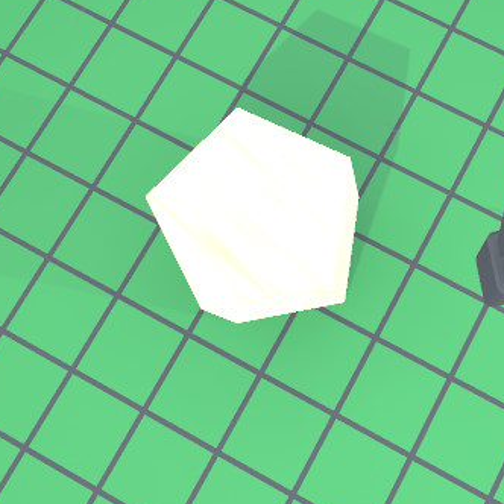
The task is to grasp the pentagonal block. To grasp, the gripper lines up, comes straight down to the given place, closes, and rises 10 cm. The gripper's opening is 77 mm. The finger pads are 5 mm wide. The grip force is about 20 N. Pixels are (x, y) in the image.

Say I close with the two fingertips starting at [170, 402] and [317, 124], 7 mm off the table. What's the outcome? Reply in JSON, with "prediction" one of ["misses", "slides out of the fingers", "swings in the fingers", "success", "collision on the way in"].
{"prediction": "success"}
